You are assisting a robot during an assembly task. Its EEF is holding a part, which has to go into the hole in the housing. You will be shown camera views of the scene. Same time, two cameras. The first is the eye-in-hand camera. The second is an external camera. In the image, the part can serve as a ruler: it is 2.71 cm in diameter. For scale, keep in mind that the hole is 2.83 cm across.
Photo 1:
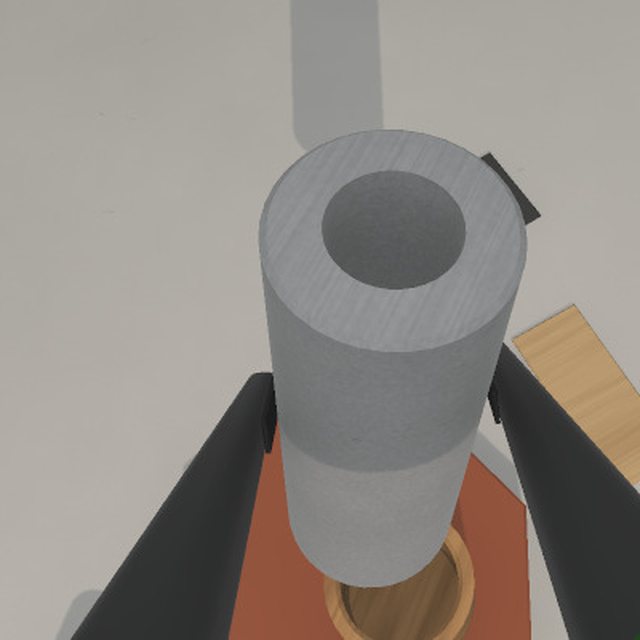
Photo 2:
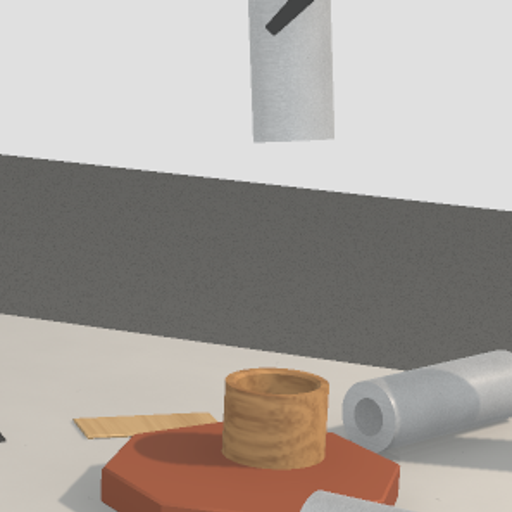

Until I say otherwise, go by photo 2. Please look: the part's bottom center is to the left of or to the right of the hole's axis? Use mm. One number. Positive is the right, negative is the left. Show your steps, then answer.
Bottom at x=293, y=140, hole at x=277, y=381
Gap along the axis ≈ 82.6 mm
Pushed straight in, it lands at x=280, y=381
Its miss has a component of 2.8 px to the right
Scale that way ≈ 2.91 px/mm
Offset = 2.8 / 2.91 = 1.0 mm
Answer: +1.0
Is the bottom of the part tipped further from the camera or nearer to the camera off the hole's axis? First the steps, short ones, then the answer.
If it were straight, the part would be seen about 81° from end-on
It's seen about 89° from end-on
Its top leans 89 - 81 = 8° further from the camera, so its bottom points nearer to the camera
Answer: Nearer
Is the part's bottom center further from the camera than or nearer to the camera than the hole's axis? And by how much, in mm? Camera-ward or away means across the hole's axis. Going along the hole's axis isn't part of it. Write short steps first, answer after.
Bottom at x=293, y=140, hole at x=277, y=381
Gap along the axis ≈ 82.6 mm
Pushed straight in, it lands at x=280, y=381
Its miss has a component of 0.8 px further from the camera
Scale that way ≈ 0.79 px/mm
Offset = 0.8 / 0.79 = 1.0 mm
Answer: Further, 1.0 mm
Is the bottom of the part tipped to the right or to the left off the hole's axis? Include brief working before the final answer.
Bottom at x=293, y=140
30 mm back along its center line: x=290, y=47
If it were straight, that would be at x=299, y=48
The difference has a component of 8.4 px to the left
At about 3.06 px/mm, that's 8.4 / 3.06 = 2.7 mm
Its top leans asin(2.7 / 30) = 5° that way, so its bottom points to the right
Answer: Right
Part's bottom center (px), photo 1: x=370, y=503
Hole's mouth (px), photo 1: x=398, y=580
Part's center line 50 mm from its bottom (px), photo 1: x=382, y=364
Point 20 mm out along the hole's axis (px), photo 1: x=392, y=565
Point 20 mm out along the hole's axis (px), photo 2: x=280, y=325
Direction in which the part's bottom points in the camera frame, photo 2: [0.04, 0.98, 0.18]
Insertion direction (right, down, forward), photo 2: [-0.04, 0.95, 0.31]
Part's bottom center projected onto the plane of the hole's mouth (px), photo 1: x=403, y=583
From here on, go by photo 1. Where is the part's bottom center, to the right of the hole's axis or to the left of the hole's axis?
Right
